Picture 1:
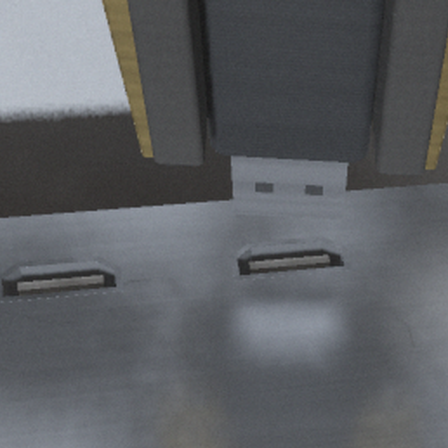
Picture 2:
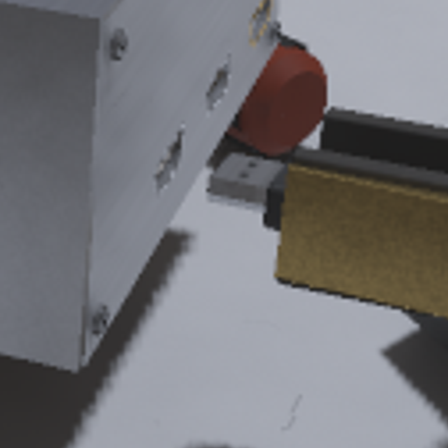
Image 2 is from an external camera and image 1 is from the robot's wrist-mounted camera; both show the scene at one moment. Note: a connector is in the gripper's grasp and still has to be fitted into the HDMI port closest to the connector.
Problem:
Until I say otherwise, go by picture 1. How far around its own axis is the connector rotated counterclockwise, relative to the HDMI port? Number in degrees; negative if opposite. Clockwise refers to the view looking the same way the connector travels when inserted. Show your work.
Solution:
Across its leading end, its midline runs from (234, 203) to (342, 208)
Matched to the HDMI port, that would run from (235, 209) to (341, 202)
So it's rolled about 10° clockwise
Answer: -10

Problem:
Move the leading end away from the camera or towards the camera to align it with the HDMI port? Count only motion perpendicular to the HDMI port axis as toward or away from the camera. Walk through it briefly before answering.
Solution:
Picture 1: leading end at (288, 206), HDMI port at (289, 257)
Picture 2: leading end at (217, 178), HDMI port at (168, 164)
Let g be the gap along the axis, d the offset away from picture 1's camera, and s the offset to the right in picture 1
s ≈ -0.1 mm
In picture 1 it looks 6.1 mm out along the axis: 0.74 g + 0.67 d = 6.1
In picture 2 it looks 0.7 mm across the axis (down is positive): 0.95 d + 0.3 s = 0.7
Solving: g = 7.5 mm, d = 0.8 mm
Answer: towards

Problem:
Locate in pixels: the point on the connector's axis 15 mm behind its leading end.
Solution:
(290, 90)

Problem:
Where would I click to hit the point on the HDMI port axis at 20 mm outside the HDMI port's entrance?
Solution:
(289, 116)

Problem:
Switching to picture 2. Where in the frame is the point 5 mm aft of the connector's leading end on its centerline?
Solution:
(251, 185)

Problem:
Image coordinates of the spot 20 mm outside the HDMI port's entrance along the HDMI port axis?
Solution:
(301, 190)

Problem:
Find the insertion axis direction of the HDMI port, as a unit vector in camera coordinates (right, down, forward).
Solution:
[-0.90, -0.15, 0.40]

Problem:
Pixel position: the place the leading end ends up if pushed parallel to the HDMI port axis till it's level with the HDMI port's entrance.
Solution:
(168, 168)

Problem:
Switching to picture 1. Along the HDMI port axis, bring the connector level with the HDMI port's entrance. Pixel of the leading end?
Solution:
(288, 253)

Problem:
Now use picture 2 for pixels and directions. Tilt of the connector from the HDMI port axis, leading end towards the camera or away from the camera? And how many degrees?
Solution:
1 deg away

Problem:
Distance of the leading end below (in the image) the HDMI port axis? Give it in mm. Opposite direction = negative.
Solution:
+0.7

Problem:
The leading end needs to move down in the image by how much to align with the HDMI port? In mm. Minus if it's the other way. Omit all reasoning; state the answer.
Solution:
-0.7
